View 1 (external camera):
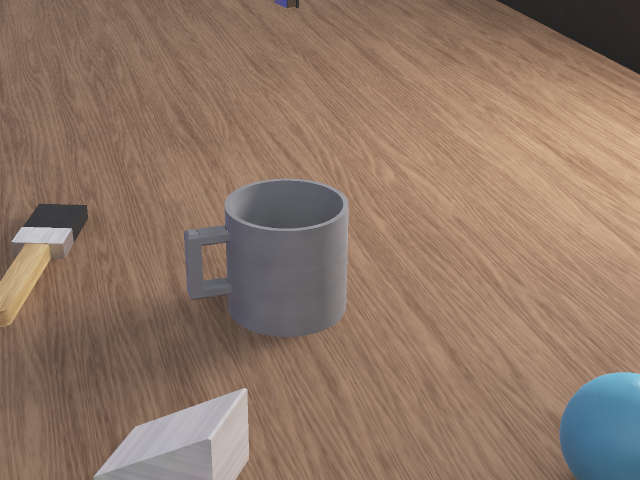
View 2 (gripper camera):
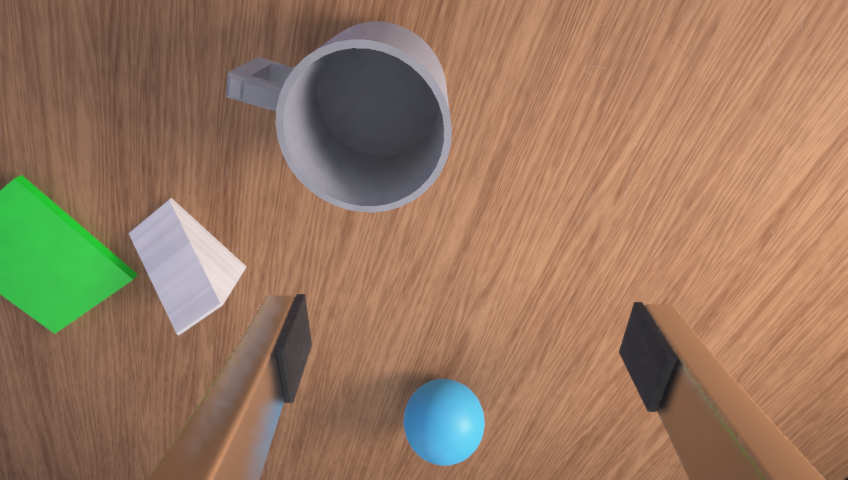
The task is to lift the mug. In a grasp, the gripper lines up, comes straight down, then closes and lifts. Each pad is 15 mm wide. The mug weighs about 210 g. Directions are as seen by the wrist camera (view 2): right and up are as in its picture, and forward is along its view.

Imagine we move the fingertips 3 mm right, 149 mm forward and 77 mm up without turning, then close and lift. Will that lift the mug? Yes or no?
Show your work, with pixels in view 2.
Open fingertips: [380, 132] and [512, 135]
Their height above the table: 43 mm
Way in: clear.
The fingers overlap it by 35 mm from their tips.
Width at the pads: 6 mm
Once gripped, the pads press on it about 5° from head-on.
Weight: about 210 g
Center of mass: [364, 105], 45 mm horizontally from the middle of where it's gripped
The pads can hold that.
Answer: Yes
